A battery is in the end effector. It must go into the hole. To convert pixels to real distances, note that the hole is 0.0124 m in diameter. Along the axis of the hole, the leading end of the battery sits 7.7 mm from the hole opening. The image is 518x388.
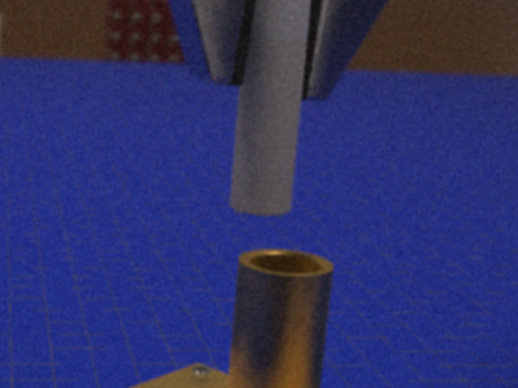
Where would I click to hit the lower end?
(259, 209)
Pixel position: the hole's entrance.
(285, 261)
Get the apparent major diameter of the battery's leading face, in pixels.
58 px
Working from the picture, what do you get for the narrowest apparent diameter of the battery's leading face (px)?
13 px
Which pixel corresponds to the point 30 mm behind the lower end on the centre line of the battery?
(275, 33)
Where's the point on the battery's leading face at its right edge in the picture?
(288, 211)
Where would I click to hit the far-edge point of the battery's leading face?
(260, 203)
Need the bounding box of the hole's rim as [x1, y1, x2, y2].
[249, 251, 322, 272]
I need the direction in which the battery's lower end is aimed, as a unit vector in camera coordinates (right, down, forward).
[-0.05, 0.96, 0.29]
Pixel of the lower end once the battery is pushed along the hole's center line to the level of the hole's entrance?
(256, 251)
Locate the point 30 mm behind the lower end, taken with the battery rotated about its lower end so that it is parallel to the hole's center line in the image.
(275, 33)
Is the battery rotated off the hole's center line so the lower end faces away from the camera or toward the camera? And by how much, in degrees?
0°
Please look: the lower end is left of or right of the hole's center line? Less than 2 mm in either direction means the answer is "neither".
Left
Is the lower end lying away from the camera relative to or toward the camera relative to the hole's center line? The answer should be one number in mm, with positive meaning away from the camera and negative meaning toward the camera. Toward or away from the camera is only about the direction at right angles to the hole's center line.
+5
